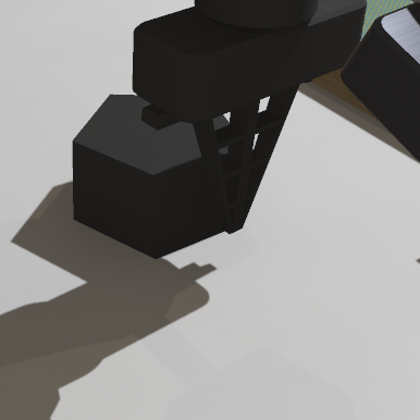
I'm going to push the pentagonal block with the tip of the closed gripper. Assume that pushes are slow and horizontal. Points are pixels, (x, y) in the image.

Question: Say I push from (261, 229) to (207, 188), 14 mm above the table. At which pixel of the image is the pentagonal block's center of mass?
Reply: (157, 169)

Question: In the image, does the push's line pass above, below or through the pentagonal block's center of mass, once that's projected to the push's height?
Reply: Above it

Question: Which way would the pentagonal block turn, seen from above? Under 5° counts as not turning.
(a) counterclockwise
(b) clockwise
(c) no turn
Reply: a
